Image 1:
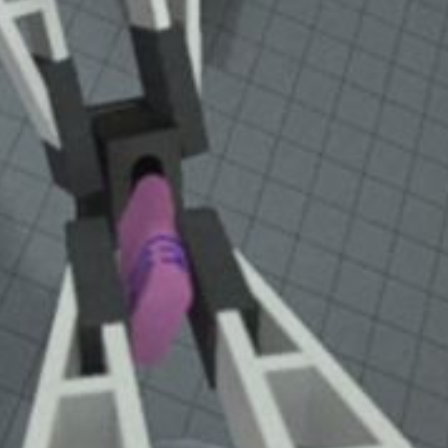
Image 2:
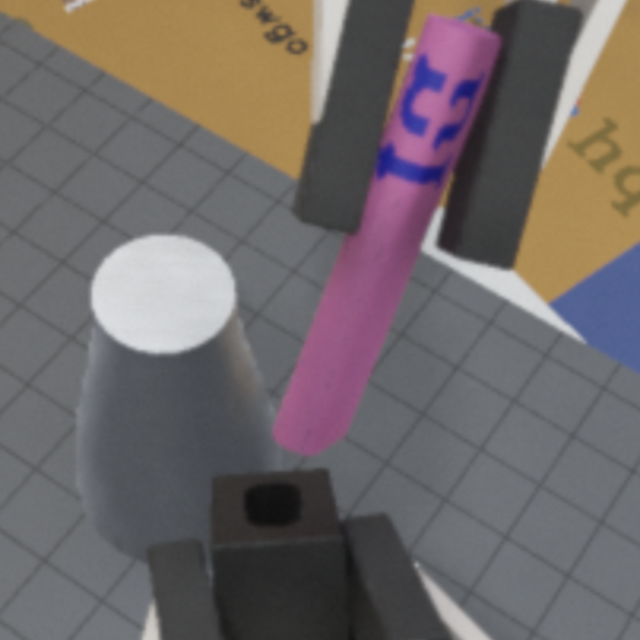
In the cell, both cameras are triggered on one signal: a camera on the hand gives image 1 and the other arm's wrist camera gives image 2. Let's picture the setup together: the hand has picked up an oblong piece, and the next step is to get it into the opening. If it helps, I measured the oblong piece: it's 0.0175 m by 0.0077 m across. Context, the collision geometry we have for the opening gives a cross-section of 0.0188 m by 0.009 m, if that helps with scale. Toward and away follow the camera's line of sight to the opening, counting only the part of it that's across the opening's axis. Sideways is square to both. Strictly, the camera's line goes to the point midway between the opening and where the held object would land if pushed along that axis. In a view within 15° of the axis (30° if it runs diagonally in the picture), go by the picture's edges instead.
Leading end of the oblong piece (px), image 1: [143, 210]
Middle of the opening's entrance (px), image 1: [147, 189]
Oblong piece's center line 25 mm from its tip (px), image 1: [148, 246]
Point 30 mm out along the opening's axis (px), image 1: [205, 237]
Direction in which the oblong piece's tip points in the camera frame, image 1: [-0.03, -0.24, 0.97]
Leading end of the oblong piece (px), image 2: [309, 432]
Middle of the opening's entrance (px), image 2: [273, 503]
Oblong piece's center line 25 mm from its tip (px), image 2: [368, 283]
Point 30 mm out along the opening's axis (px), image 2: [260, 313]
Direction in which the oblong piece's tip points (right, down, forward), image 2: [-0.33, 0.84, 0.42]
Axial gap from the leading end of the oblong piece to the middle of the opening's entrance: 11.4 mm
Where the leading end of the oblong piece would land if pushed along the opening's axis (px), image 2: [313, 502]
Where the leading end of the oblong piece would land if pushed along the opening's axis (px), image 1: [124, 192]

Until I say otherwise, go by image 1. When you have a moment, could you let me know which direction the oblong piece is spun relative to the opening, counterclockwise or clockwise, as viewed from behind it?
Clockwise

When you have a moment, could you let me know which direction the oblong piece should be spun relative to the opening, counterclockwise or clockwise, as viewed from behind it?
Counterclockwise

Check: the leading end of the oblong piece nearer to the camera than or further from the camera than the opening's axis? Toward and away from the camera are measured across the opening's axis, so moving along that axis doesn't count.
Nearer

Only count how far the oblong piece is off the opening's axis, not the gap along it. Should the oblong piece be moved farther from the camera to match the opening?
Yes

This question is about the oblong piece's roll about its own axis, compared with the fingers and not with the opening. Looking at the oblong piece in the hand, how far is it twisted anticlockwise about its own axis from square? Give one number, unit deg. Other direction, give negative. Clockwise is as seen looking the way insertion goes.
-27

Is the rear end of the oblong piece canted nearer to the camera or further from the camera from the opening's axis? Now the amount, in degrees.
21 deg nearer

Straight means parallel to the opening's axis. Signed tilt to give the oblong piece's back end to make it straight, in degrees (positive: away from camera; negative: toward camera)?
+21°

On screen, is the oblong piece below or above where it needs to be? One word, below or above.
below

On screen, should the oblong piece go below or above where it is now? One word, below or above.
above

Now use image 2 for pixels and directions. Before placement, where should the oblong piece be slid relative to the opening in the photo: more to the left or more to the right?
It should be slid more to the left.
